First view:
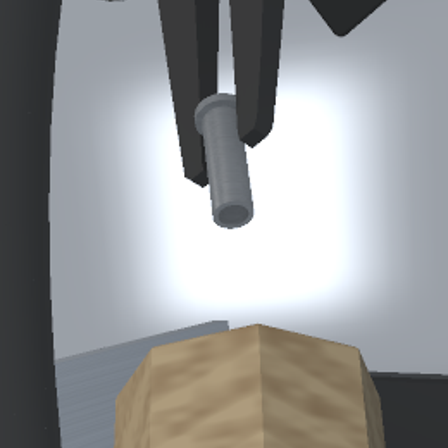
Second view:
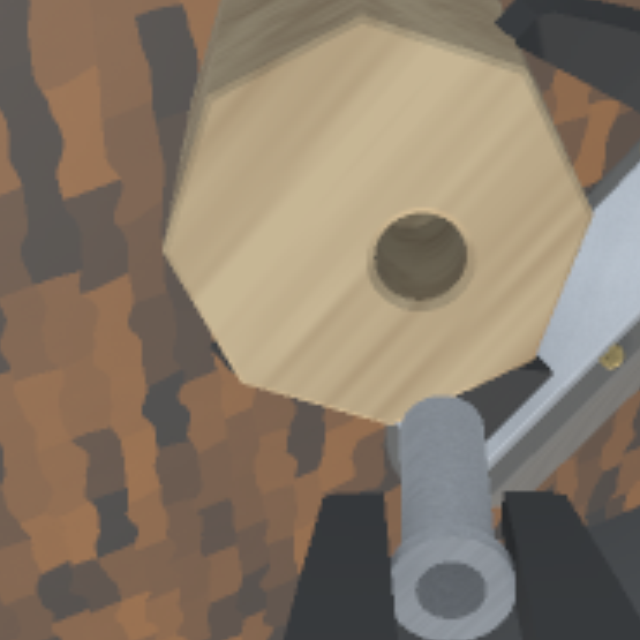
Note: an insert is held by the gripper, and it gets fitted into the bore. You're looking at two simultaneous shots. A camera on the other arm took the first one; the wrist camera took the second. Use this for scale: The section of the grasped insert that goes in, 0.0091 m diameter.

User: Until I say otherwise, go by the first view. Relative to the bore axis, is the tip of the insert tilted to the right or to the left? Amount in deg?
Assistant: right, 4 degrees
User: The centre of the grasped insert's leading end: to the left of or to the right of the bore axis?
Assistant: left
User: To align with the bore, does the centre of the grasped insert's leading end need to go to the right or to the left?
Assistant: right
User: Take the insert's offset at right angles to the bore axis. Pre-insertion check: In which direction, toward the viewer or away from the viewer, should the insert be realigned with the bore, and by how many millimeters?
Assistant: Away from the viewer, 3 mm
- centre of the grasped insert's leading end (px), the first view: [233, 215]
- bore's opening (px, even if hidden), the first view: [255, 379]
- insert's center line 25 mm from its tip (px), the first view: [222, 127]
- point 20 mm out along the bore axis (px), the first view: [251, 296]
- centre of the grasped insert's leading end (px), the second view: [441, 431]
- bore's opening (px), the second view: [421, 260]
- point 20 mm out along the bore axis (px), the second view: [431, 323]
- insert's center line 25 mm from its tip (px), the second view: [449, 565]
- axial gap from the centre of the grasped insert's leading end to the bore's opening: 39 mm
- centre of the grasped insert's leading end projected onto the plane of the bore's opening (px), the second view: [420, 293]
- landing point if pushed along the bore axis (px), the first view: [238, 371]
